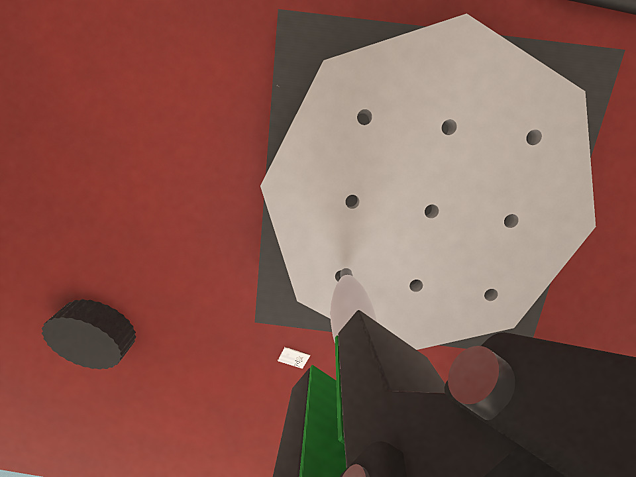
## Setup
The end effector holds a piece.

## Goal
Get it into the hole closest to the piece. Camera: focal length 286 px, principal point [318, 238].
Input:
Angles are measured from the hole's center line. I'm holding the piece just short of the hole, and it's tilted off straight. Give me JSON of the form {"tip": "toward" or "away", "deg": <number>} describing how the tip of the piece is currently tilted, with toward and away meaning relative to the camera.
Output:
{"tip": "toward", "deg": 5}
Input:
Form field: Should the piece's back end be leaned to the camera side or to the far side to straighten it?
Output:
The back end should be leaned 5° to the camera side.
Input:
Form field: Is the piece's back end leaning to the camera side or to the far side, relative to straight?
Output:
The back end leans 5° to the far side.
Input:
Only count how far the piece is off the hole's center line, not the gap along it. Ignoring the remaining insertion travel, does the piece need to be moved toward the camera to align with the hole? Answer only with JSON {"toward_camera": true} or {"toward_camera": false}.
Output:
{"toward_camera": false}
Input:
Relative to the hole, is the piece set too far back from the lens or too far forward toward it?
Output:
Too far forward toward the lens, 2.5 mm.
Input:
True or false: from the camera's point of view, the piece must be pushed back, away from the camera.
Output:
True
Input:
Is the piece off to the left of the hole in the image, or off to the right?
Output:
It's off to the right.
